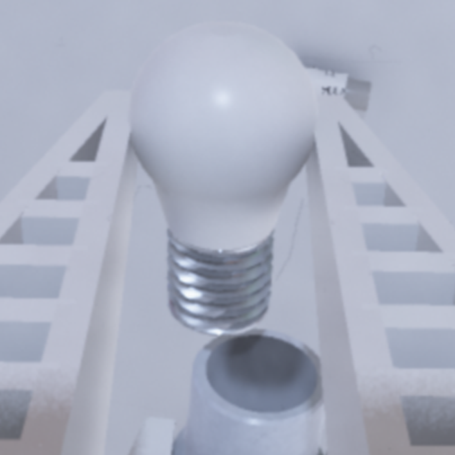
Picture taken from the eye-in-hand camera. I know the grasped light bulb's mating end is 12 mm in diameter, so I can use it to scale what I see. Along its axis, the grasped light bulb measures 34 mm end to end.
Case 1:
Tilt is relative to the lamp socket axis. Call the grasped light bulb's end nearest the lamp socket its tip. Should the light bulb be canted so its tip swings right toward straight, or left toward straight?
Left
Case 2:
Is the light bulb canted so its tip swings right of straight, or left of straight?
Right
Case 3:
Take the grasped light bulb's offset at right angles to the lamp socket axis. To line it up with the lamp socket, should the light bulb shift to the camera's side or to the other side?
the camera's side
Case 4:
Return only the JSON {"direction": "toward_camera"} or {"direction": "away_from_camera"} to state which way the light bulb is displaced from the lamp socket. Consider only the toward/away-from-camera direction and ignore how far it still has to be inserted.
{"direction": "away_from_camera"}
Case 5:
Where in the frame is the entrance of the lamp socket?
[261, 372]
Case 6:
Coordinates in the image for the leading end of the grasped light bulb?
[219, 304]
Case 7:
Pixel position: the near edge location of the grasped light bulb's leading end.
[213, 337]
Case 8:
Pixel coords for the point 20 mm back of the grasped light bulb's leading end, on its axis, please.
[222, 155]
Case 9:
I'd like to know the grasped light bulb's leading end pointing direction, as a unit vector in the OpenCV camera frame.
[-0.03, 0.87, 0.49]
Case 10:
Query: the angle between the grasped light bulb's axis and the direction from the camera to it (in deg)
51
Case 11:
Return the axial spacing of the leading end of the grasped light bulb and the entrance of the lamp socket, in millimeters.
7
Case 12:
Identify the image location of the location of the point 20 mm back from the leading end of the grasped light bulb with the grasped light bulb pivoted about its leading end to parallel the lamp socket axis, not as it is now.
[236, 156]
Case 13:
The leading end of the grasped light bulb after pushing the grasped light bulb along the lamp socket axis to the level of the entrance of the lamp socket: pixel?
[213, 351]
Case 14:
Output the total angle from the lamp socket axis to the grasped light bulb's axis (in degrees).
4
